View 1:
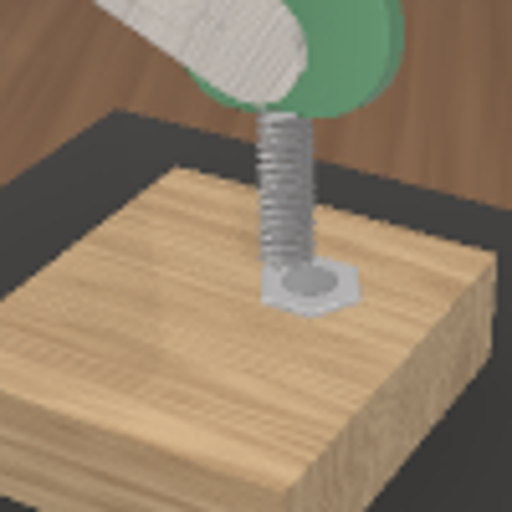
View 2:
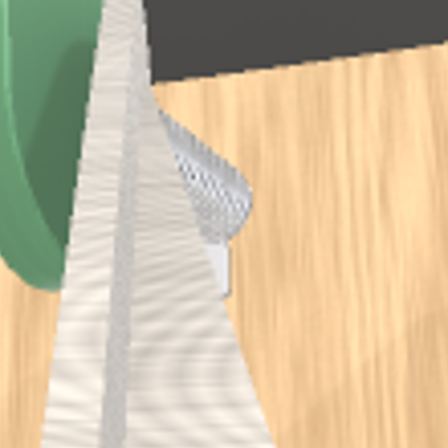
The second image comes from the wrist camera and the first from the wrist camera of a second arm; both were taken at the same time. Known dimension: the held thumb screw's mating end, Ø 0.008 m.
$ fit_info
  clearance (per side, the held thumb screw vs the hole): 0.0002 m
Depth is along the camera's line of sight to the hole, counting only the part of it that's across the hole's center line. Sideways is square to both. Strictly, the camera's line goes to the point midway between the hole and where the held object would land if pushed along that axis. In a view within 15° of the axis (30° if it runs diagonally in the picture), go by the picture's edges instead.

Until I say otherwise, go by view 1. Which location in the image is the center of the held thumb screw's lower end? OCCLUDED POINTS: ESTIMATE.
[287, 260]
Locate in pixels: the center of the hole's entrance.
[310, 280]
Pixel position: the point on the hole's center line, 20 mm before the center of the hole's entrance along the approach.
[310, 157]
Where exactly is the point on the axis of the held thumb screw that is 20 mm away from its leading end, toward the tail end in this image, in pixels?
[285, 118]
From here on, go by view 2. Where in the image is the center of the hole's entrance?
[153, 259]
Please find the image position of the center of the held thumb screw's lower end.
[214, 205]
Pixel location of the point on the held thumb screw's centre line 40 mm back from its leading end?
[4, 48]
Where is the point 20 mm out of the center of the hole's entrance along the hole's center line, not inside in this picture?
[96, 164]
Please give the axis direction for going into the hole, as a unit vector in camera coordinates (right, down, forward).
[0.13, 0.61, 0.78]
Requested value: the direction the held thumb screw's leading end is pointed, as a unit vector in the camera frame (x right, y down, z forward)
[0.30, 0.48, 0.82]
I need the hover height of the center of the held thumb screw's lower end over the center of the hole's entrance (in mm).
7.9 mm
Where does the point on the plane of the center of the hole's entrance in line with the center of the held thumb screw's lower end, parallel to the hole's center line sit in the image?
[233, 241]
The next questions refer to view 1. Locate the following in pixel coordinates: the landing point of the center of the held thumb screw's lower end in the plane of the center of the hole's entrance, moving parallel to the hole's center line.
[287, 308]
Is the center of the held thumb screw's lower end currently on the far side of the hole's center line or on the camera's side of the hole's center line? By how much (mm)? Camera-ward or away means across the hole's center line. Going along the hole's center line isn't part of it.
Camera's side, 7.3 mm
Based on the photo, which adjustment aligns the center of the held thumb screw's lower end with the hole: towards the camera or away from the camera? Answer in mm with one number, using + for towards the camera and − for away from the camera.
-7.3
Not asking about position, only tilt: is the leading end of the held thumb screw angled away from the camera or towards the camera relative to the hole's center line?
Towards
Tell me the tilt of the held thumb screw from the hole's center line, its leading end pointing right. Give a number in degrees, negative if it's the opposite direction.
0
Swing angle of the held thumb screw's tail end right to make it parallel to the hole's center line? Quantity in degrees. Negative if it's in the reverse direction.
0
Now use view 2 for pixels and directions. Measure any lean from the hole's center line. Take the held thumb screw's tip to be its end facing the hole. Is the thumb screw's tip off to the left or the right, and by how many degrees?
The right, 13°
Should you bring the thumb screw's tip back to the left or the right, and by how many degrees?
The left, 13°
